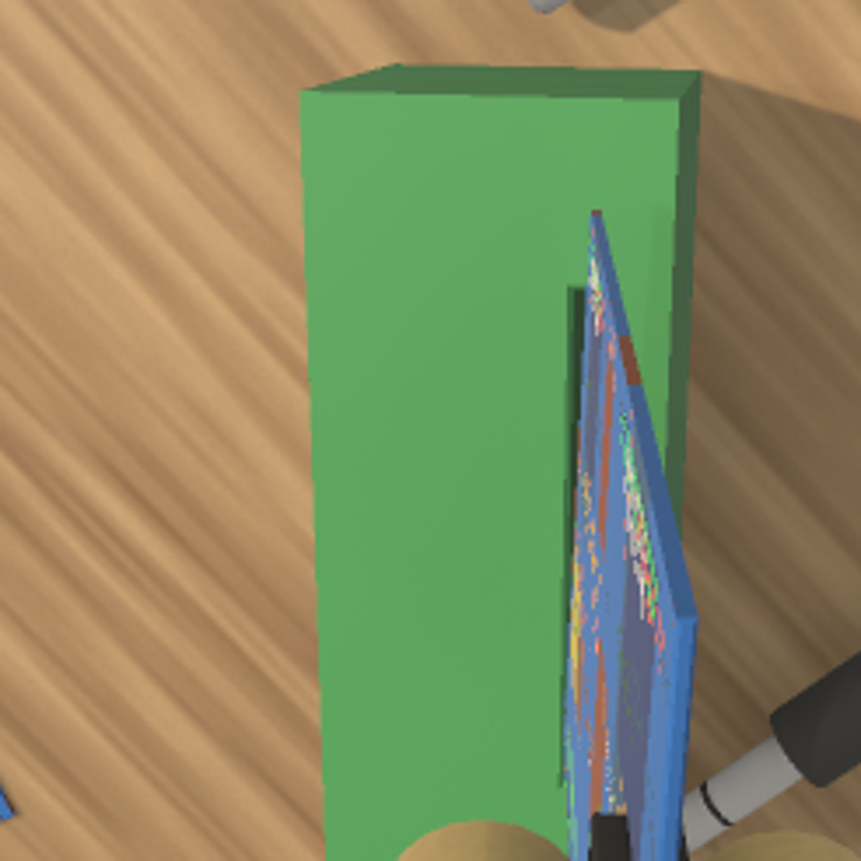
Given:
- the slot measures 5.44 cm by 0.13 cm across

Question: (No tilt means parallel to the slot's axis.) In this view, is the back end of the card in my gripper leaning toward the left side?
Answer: No
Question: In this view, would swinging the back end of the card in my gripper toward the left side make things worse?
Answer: No
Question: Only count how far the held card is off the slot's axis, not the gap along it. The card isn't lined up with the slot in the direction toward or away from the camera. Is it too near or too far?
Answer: Too near
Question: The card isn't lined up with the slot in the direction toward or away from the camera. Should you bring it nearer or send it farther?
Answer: Farther
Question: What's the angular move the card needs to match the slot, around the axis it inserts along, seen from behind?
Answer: 2 degrees counterclockwise
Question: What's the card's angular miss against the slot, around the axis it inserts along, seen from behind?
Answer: 2 degrees clockwise
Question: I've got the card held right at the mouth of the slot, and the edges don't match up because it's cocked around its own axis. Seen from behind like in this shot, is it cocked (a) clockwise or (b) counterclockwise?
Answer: a
